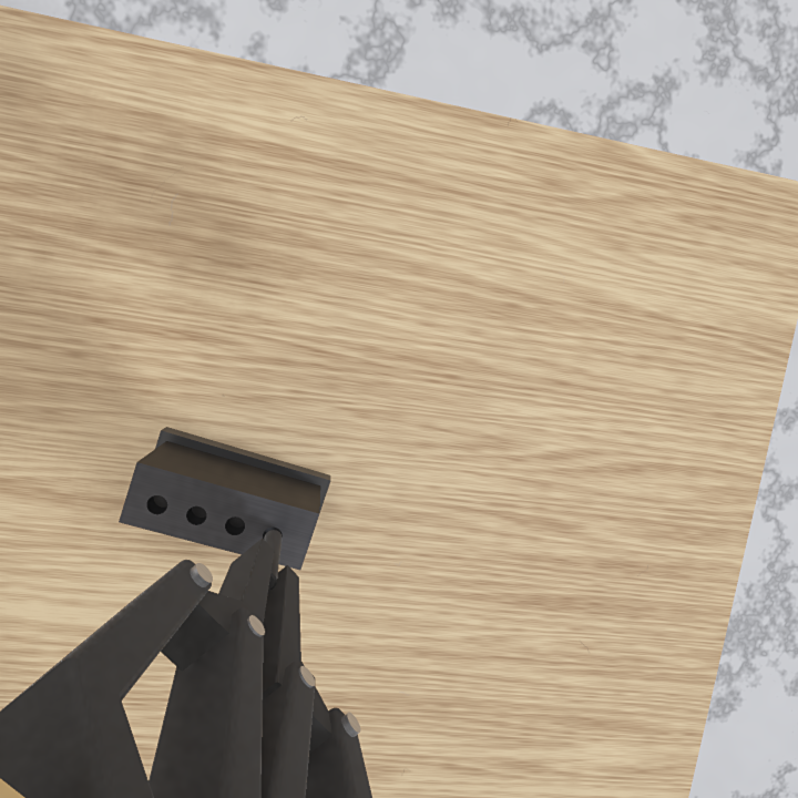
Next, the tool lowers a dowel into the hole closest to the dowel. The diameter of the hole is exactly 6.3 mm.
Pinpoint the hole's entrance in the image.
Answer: [272, 536]
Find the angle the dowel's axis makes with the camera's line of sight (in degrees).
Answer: 23
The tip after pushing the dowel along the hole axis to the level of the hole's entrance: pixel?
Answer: [274, 535]
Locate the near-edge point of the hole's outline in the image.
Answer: [274, 527]
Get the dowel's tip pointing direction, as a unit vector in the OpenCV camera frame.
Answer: [-0.16, -0.17, 0.97]
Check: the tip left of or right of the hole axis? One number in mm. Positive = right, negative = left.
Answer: 0.4
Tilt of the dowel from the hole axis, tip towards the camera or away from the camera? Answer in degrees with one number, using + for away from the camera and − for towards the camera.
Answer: -1
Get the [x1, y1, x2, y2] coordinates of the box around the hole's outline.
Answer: [262, 527, 282, 545]
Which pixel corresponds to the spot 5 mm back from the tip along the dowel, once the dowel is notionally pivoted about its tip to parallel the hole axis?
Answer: [271, 543]
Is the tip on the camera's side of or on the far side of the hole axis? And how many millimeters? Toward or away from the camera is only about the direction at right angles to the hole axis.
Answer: 0.5 mm to the camera's side
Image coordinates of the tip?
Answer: [273, 537]
